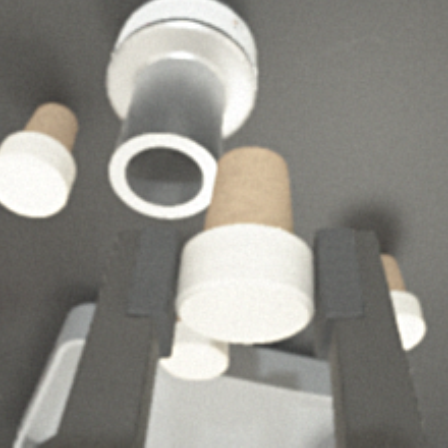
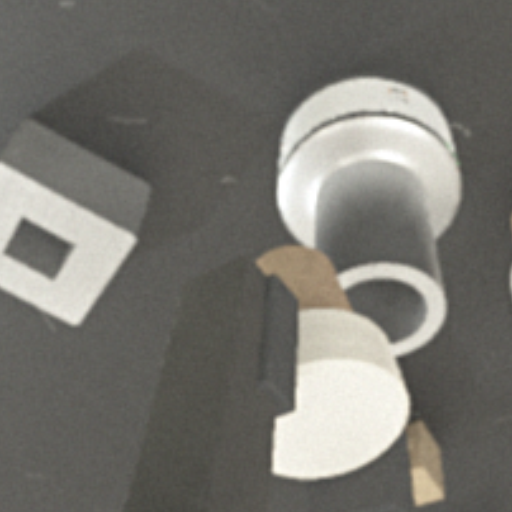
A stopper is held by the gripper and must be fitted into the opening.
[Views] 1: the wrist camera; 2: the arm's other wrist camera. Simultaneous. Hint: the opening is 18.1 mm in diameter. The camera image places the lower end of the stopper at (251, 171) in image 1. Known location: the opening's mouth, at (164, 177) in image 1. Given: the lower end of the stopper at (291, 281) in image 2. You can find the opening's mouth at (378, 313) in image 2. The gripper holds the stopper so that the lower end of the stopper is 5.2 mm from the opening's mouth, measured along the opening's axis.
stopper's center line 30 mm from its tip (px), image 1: (245, 296)
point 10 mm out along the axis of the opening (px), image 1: (158, 207)
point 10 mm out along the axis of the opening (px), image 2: (381, 352)
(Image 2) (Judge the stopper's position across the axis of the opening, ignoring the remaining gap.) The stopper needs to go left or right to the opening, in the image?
Right
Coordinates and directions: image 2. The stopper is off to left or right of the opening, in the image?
Left
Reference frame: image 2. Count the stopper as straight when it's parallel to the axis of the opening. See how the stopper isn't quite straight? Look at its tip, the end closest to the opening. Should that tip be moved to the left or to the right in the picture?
Right
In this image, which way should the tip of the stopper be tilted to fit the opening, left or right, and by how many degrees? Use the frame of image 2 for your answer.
Right, 10 degrees
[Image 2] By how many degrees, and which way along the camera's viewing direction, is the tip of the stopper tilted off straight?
4° away from the camera
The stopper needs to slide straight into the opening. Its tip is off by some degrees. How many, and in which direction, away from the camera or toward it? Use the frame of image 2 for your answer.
4 degrees, away from the camera.
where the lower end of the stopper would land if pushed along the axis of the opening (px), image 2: (292, 261)
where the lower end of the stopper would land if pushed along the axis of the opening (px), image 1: (251, 156)
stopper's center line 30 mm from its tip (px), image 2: (318, 406)
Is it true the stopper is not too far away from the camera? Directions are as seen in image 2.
Yes
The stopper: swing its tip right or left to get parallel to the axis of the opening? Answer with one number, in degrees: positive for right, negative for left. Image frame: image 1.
0
